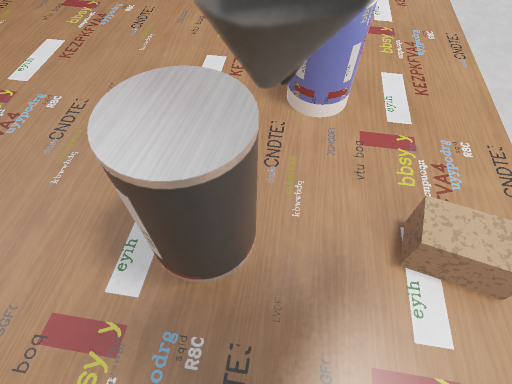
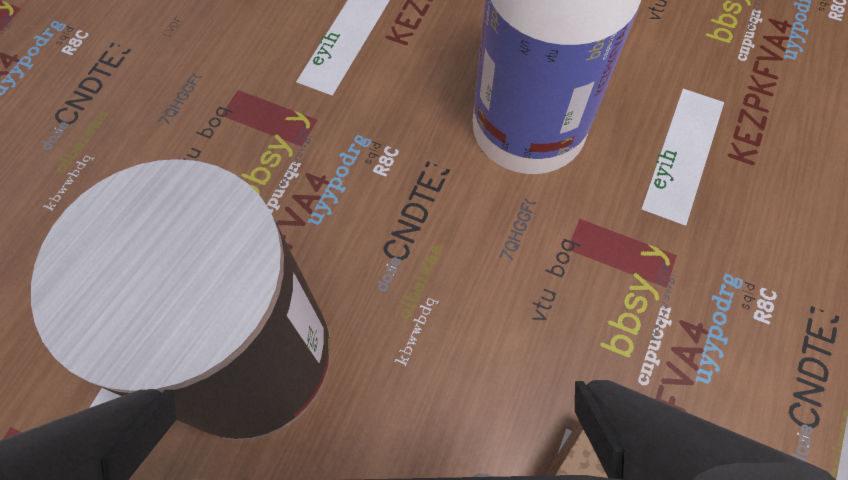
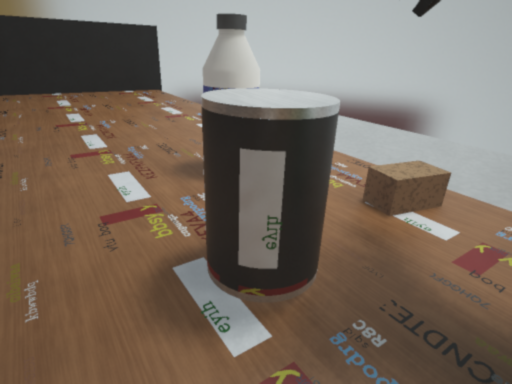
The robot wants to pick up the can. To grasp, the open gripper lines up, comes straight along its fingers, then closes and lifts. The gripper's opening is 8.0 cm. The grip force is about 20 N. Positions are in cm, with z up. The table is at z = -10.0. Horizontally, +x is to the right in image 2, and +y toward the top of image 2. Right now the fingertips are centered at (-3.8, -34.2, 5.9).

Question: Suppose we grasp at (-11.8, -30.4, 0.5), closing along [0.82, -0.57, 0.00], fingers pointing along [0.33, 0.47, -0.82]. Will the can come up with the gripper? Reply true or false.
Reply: true
